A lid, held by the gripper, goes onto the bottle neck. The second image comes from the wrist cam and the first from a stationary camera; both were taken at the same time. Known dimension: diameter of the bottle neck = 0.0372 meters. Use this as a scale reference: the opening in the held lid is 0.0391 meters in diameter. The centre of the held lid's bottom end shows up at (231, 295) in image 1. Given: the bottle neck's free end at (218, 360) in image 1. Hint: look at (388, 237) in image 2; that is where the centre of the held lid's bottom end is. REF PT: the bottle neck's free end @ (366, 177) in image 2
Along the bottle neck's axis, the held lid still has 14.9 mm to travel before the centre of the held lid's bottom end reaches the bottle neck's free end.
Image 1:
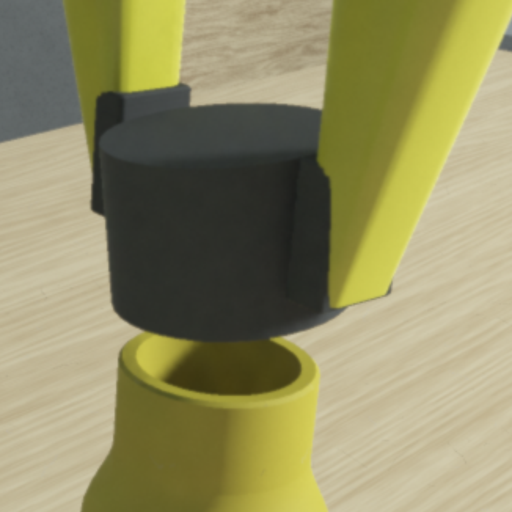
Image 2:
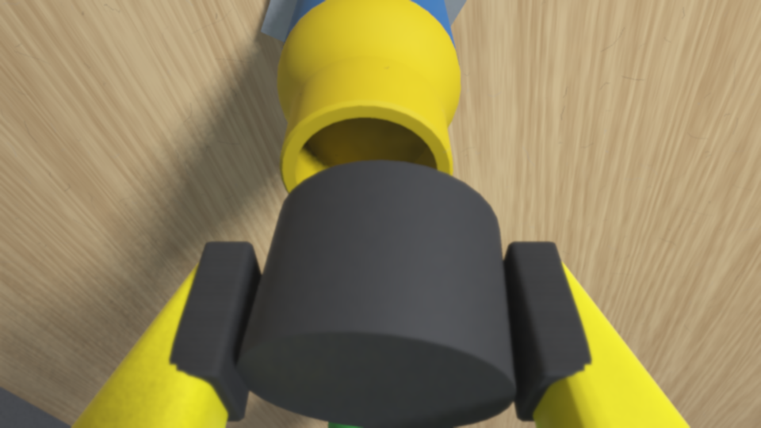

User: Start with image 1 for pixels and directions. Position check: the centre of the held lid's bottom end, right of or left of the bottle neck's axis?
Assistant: Right
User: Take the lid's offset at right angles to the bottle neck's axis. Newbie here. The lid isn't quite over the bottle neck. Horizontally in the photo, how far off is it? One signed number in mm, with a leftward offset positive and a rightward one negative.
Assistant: -1.3 mm
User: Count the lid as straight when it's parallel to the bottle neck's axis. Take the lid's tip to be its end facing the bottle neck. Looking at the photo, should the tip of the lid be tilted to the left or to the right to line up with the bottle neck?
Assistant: To the left.
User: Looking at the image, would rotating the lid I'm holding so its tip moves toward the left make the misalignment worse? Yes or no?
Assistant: No
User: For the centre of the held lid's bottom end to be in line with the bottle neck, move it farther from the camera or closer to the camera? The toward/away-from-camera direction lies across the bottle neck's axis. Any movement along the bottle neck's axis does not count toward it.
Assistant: Farther
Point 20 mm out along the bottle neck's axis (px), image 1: (227, 258)
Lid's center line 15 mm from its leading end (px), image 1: (227, 215)
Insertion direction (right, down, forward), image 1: [-0.03, 0.94, 0.35]
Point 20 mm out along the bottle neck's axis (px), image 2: (364, 249)
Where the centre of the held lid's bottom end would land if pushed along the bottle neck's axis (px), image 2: (387, 186)
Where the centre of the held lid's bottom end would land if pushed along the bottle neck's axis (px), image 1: (224, 371)
